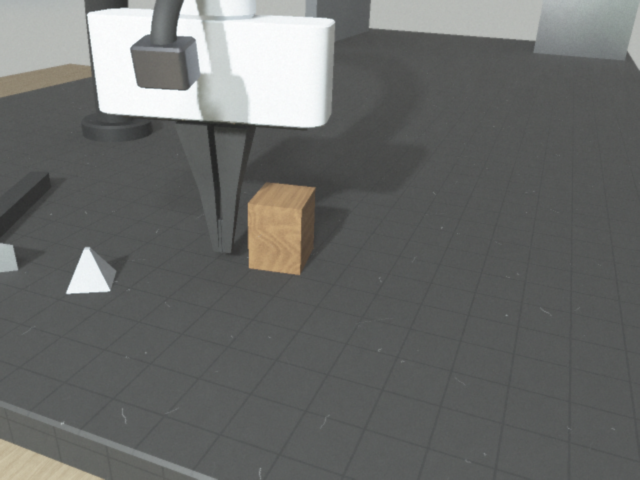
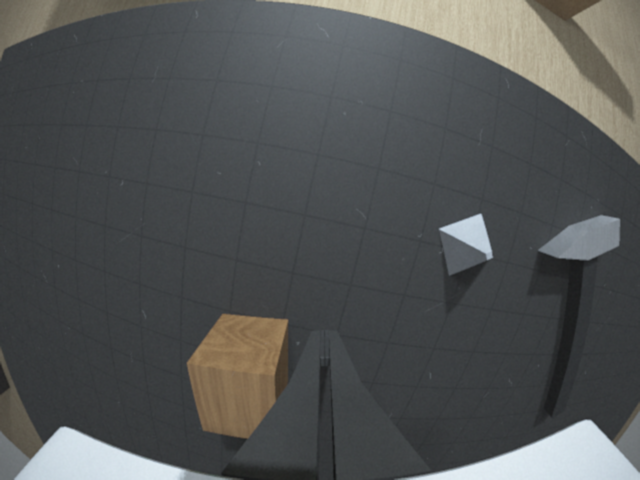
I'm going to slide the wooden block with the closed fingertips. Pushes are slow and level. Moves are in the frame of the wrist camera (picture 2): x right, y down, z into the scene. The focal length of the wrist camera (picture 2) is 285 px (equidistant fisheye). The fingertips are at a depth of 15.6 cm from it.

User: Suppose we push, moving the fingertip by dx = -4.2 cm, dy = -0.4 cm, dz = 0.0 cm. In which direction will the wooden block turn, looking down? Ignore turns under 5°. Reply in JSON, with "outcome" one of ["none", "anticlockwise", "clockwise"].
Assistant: {"outcome": "anticlockwise"}
